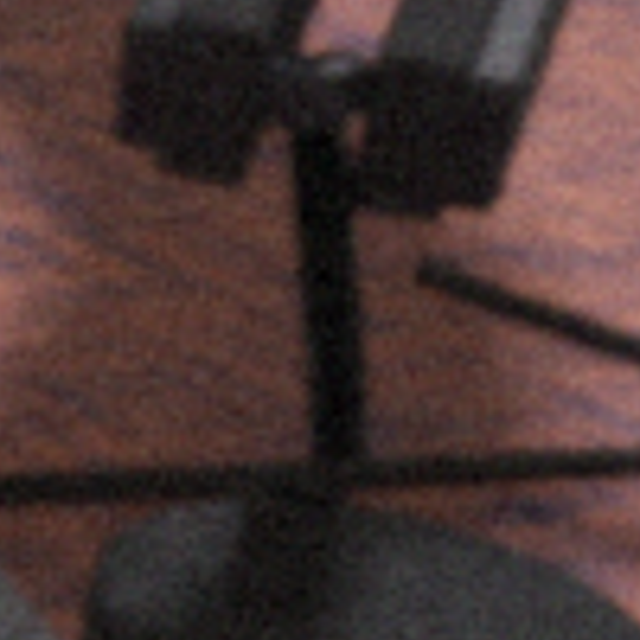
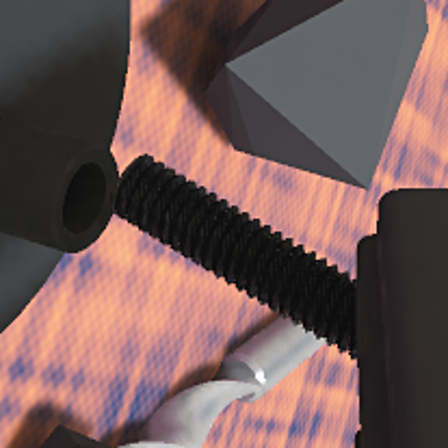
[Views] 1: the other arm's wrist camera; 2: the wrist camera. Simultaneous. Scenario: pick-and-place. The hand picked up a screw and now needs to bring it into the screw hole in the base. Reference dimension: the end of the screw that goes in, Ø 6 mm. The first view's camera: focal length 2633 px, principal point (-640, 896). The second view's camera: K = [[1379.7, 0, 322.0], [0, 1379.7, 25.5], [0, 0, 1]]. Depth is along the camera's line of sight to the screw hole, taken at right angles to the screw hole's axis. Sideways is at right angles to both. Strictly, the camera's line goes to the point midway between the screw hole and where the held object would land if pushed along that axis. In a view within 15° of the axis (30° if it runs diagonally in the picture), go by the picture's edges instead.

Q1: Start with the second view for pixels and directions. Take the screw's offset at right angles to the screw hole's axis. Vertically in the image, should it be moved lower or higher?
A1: Lower
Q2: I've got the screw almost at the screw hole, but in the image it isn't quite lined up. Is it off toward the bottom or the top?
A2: top
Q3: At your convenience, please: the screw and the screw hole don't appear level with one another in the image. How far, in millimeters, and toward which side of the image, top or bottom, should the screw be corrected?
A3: Toward the bottom, 2.3 mm
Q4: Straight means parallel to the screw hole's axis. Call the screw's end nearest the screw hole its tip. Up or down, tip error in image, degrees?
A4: Up 14°
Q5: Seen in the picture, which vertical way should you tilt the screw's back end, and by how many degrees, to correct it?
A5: Up, 14°
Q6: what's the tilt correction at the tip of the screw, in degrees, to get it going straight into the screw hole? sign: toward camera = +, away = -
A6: -10°
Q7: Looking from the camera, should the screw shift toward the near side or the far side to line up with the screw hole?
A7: Far side
